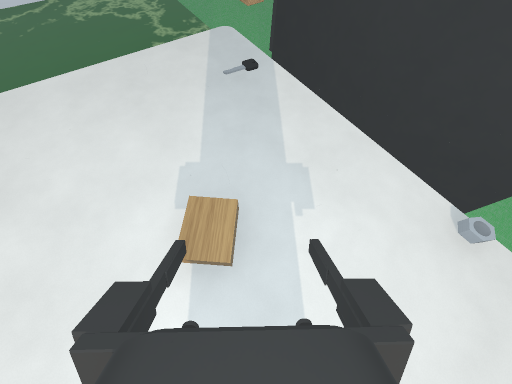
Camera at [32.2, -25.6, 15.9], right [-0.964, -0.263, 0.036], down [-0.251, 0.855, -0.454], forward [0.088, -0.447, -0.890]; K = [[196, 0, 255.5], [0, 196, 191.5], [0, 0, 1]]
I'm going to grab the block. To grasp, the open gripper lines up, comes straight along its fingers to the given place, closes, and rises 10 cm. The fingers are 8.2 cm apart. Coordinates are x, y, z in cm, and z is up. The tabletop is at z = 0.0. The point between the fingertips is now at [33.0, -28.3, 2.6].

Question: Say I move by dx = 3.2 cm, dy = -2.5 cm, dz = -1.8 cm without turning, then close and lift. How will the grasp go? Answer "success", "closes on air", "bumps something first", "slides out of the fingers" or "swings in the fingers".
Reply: success
